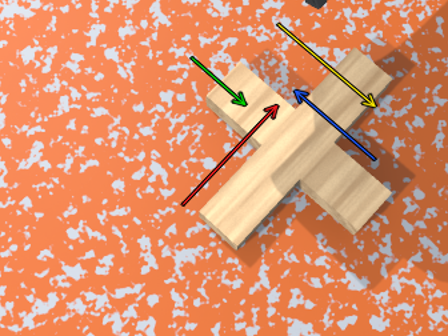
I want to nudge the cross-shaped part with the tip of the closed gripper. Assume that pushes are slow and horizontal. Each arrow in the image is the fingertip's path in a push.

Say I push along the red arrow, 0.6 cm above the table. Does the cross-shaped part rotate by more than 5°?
Yes
